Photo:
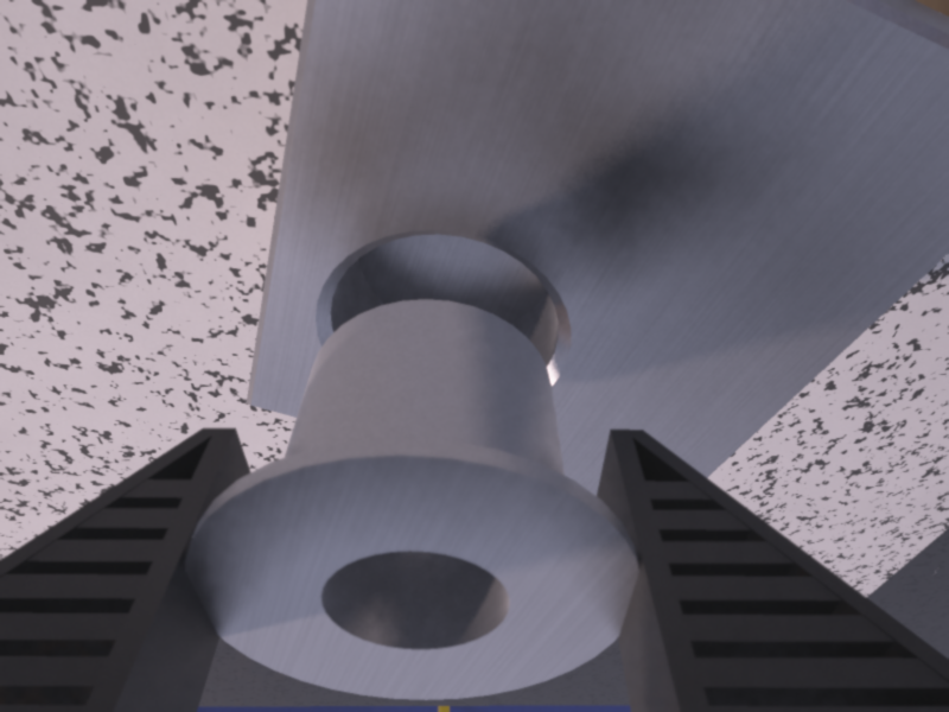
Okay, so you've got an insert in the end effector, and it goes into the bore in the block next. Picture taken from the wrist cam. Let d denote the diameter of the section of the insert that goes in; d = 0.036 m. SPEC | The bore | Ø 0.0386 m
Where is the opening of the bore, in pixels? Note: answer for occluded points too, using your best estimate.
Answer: (442, 340)
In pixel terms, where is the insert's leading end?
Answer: (431, 399)
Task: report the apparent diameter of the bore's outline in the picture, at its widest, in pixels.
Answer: 232 px
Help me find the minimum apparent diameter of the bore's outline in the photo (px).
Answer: 172 px
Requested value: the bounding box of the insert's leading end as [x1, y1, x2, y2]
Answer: [310, 299, 551, 477]
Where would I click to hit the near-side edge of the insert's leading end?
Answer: (446, 301)
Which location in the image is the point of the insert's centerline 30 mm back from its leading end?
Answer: (417, 581)
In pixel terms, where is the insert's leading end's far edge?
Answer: (419, 476)
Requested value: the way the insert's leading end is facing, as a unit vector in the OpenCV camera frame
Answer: [0.00, -0.63, 0.77]
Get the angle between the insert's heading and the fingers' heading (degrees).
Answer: 0.0°
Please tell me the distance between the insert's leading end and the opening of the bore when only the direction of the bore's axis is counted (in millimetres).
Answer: 14 mm
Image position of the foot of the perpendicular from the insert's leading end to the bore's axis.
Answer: (432, 402)
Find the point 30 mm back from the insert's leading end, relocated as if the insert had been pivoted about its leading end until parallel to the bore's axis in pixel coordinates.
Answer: (400, 590)
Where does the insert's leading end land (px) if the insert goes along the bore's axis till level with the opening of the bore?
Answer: (441, 337)
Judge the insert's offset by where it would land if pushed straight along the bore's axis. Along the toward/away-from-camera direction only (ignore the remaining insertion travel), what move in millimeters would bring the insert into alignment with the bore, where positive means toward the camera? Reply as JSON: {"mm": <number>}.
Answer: {"mm": -1}
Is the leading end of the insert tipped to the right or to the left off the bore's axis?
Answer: Left
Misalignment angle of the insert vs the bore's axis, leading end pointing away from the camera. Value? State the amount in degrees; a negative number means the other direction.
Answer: 4.6
